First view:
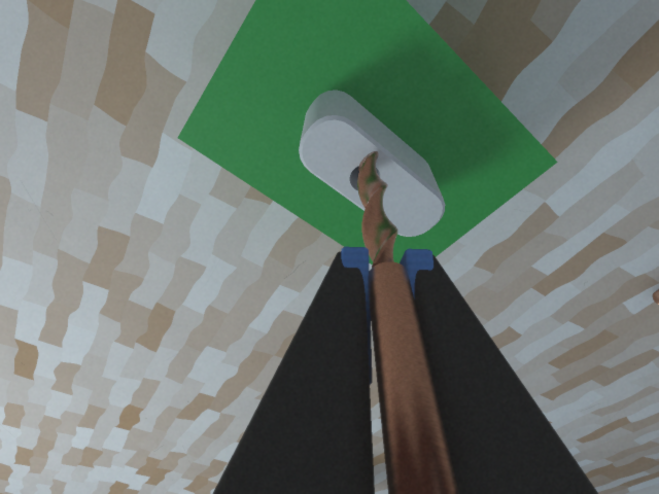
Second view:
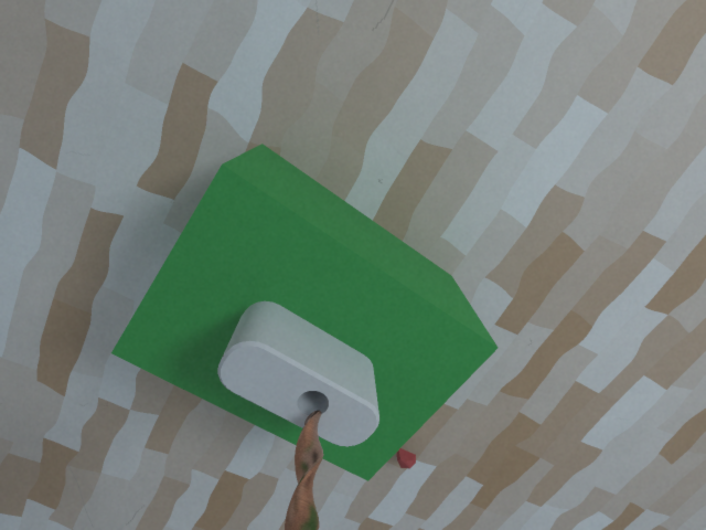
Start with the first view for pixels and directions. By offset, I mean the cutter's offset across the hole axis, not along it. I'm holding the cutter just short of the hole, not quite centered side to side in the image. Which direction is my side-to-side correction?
Leftward.

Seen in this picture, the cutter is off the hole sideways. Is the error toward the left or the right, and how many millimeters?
Toward the right, 1.9 mm

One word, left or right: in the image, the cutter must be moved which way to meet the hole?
left

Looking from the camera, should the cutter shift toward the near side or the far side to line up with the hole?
Far side

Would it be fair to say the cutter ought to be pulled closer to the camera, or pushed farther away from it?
pushed

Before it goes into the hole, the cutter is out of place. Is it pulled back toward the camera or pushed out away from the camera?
Pulled back
